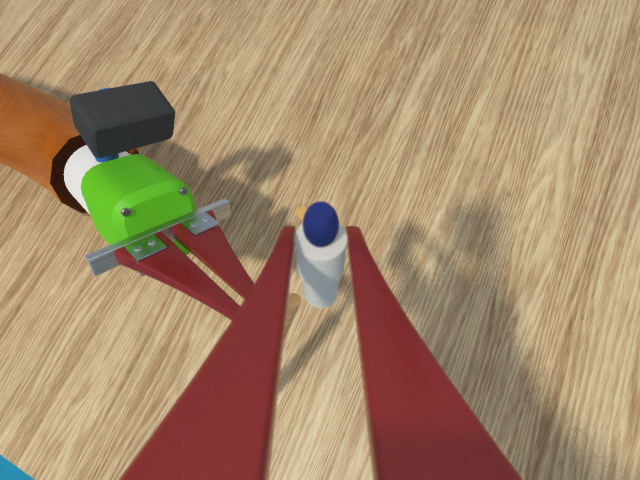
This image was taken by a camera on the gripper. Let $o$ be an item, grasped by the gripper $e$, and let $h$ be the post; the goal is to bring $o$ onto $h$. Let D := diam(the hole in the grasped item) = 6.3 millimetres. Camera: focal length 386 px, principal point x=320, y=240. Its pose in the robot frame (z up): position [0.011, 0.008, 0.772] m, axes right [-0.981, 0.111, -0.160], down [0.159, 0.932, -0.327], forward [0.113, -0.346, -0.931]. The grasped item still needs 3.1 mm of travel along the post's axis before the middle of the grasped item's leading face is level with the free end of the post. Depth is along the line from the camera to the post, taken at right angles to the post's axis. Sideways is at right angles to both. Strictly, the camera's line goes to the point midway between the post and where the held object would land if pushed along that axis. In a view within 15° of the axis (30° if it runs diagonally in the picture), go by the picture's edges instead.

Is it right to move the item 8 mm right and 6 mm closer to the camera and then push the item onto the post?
Not yet. That move goes the wrong way. Swing the item's back end 12° right and 11° farther from the camera, pivoting on its leading end. Shift the item 8 mm left and 6 mm closer to the camera. Then guide it straight on.

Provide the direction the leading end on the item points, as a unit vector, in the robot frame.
[0.18, 0.22, -0.96]

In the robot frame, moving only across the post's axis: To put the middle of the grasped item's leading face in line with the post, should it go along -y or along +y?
+y

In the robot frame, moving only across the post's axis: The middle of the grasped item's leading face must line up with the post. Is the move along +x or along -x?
+x

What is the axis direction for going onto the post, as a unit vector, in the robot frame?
[0.43, 0.28, -0.86]
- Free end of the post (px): x=293, y=299
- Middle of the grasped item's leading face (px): x=320, y=292
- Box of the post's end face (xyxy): [286, 293, 301, 306]
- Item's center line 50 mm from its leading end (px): x=320, y=214
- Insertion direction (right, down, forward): [-0.25, 0.61, 0.75]
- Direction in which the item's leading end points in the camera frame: [0.00, 0.55, 0.84]
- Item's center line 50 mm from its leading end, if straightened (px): x=365, y=204
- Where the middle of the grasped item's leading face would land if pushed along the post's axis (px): x=318, y=296
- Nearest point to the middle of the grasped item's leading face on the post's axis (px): x=295, y=295
